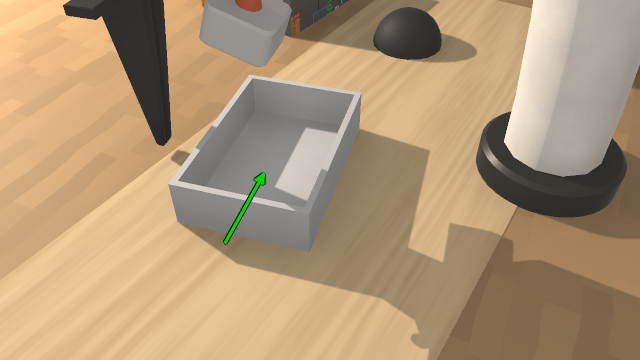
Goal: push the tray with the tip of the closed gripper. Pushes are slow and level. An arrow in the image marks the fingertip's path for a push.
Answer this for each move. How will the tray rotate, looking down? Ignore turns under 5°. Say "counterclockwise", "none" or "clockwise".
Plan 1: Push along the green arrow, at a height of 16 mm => none
